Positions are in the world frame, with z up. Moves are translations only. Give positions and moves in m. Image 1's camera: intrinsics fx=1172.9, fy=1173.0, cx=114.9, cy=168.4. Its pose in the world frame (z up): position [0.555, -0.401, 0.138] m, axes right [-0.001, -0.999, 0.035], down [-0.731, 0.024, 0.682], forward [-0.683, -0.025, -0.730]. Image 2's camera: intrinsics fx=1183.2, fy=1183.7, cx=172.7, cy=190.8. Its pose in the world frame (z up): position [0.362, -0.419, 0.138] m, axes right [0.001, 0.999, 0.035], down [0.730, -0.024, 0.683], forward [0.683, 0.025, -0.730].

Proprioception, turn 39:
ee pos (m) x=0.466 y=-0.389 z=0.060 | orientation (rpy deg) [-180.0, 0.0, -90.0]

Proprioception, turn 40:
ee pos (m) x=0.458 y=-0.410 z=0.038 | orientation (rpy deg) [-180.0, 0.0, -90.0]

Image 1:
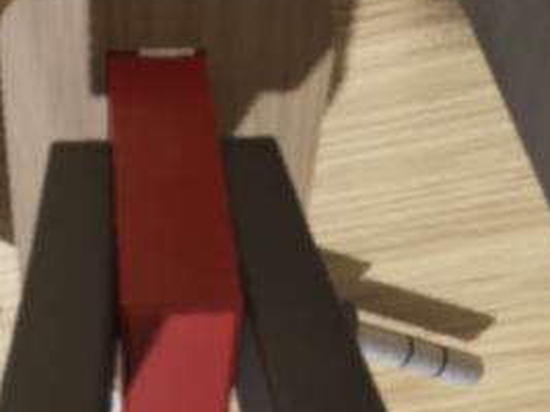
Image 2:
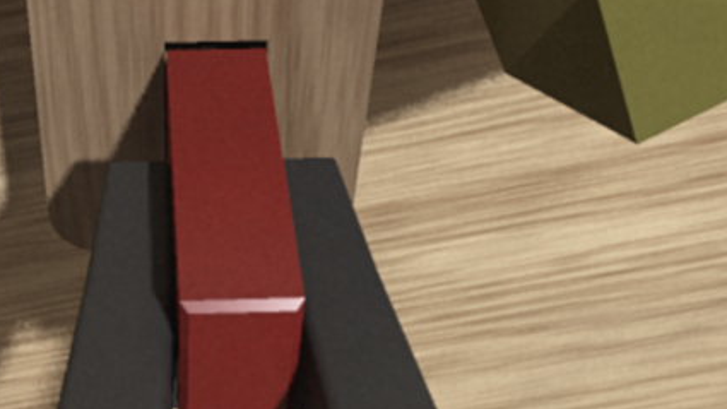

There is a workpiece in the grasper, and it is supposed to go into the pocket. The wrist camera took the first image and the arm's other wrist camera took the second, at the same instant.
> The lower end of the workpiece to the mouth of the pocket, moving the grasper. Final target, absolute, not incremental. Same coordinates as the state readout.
x=0.458 y=-0.410 z=0.038

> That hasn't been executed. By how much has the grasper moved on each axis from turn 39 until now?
x=-0.008 y=-0.021 z=-0.022

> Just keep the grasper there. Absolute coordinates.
x=0.458 y=-0.410 z=0.038
